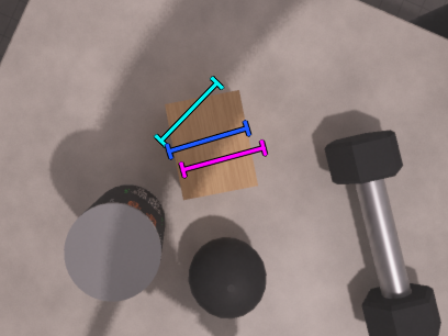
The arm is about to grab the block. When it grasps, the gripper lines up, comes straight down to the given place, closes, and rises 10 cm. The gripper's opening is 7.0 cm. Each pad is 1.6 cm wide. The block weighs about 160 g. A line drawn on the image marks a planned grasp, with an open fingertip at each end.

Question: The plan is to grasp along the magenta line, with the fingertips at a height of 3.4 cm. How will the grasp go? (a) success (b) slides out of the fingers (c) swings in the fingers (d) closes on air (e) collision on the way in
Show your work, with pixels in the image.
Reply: Open fingertips: (183, 169) and (263, 147)
Way in: a finger hits the block at (180, 163).
Answer: e
